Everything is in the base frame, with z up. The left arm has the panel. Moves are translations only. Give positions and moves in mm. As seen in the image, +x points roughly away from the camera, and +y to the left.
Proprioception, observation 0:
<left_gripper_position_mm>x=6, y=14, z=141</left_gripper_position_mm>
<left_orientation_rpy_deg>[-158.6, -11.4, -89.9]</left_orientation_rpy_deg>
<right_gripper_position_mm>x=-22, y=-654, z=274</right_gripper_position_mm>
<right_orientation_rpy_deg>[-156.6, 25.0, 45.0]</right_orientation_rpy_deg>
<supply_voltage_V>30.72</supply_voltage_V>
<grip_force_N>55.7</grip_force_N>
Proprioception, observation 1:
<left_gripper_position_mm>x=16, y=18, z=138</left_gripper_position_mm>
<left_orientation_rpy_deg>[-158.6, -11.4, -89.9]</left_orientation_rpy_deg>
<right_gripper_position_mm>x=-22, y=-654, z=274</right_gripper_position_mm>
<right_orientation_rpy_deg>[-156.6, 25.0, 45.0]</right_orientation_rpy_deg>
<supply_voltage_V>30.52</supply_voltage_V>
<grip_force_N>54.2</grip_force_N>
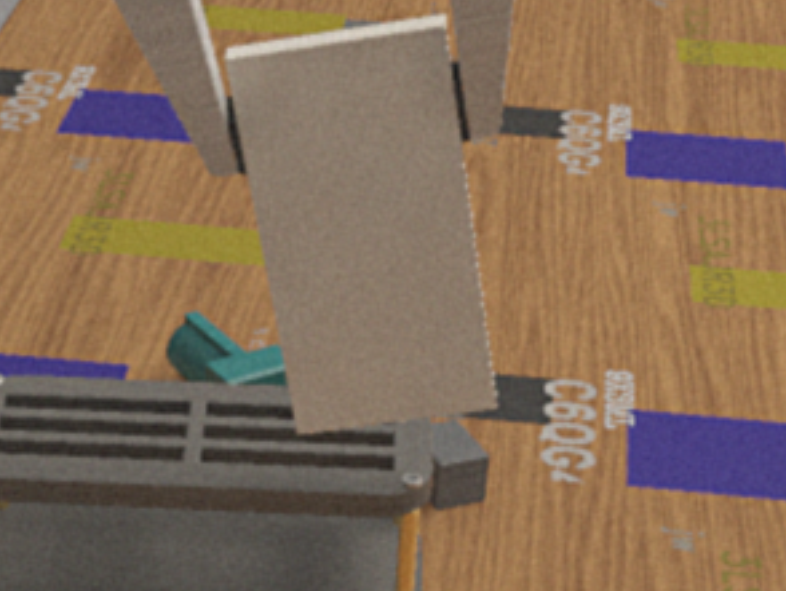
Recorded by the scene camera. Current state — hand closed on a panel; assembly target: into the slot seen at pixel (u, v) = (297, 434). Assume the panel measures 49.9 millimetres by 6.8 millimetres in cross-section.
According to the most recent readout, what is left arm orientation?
[-158.6, -11.4, -89.9]
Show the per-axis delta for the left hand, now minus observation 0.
x=10, y=4, z=-3
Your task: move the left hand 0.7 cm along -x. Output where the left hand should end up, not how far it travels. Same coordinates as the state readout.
x=9, y=18, z=138
